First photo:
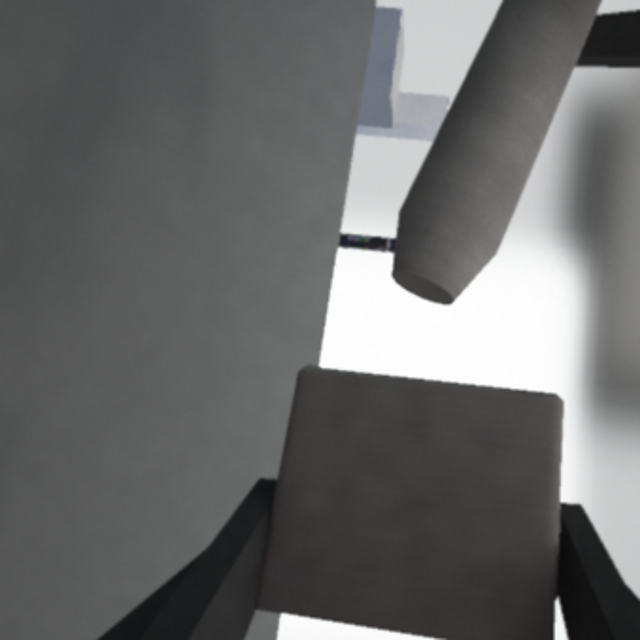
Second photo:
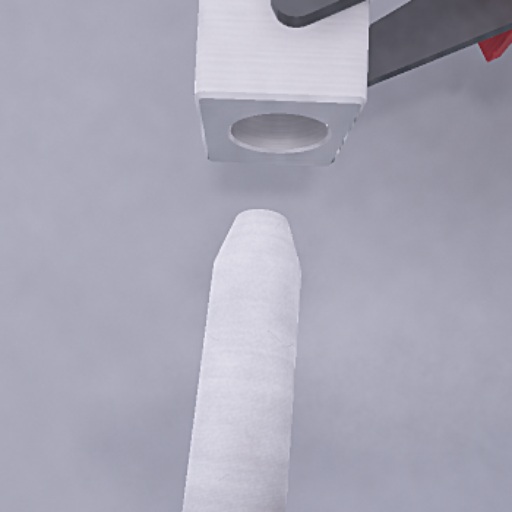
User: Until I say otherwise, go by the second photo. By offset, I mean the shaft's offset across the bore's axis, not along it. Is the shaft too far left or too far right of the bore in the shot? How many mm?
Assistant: Left, 3.9 mm
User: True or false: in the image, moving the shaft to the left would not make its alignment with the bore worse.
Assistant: False
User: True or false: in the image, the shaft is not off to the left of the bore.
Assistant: False
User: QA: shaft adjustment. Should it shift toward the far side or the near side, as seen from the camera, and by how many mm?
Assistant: Near side, 7.6 mm
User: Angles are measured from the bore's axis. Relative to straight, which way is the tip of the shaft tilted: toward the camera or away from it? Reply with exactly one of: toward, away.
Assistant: away
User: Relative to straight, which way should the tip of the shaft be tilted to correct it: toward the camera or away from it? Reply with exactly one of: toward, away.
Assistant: toward
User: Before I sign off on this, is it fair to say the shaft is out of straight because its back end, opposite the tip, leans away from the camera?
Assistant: No
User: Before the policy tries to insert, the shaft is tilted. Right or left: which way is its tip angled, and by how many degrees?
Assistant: Right, 2 degrees
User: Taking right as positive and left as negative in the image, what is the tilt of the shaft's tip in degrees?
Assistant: 2°
